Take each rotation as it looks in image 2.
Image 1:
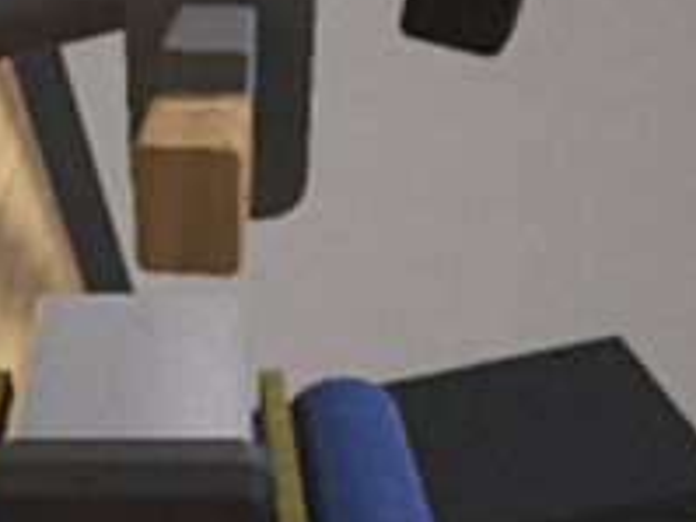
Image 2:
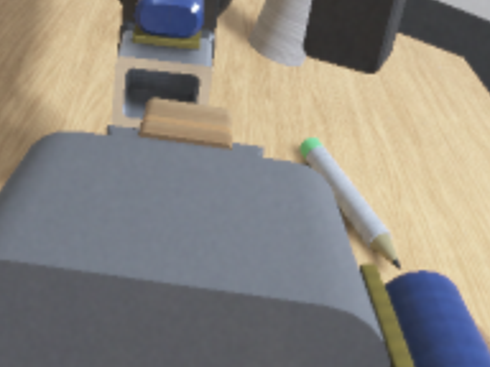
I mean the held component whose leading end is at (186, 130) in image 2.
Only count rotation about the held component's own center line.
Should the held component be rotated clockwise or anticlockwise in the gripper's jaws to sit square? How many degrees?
7 deg anticlockwise
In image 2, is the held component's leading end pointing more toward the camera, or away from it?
away
